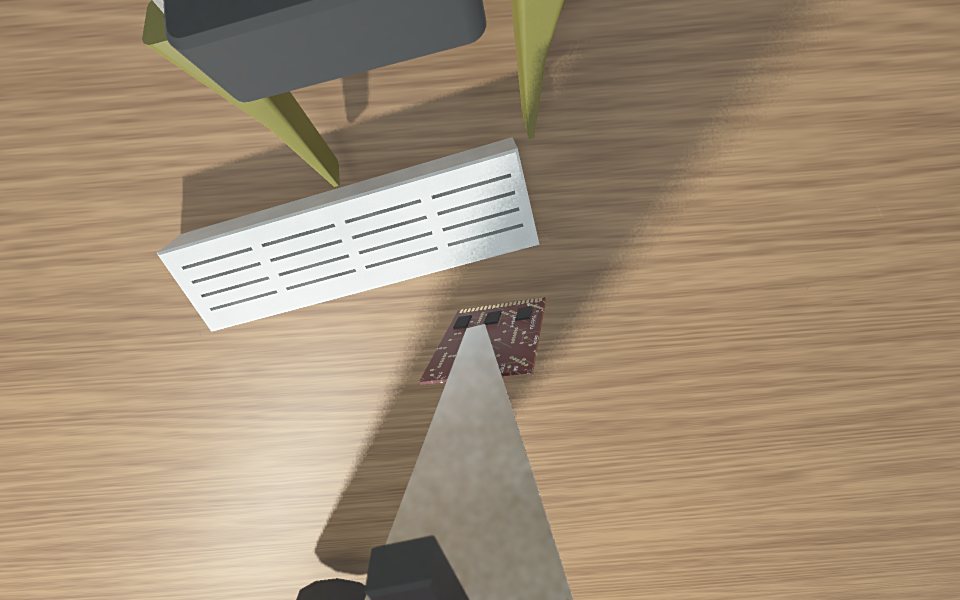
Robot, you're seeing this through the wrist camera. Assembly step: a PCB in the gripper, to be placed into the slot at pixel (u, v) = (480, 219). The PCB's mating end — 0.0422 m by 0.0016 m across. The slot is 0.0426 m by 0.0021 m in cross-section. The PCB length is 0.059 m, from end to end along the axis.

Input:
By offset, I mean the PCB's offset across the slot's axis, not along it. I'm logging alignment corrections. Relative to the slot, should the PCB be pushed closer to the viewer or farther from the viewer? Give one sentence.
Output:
It should be pushed closer to the viewer.
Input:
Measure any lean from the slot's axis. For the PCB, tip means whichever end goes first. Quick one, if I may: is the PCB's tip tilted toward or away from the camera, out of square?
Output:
Away
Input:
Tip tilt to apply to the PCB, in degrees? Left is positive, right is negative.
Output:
+13.1°
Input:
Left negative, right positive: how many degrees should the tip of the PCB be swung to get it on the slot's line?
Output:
-13.1°
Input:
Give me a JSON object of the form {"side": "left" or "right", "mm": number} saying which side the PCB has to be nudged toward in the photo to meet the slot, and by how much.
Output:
{"side": "left", "mm": 4.4}
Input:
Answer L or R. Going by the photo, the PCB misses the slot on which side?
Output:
R
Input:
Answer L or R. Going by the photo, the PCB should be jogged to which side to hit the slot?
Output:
L
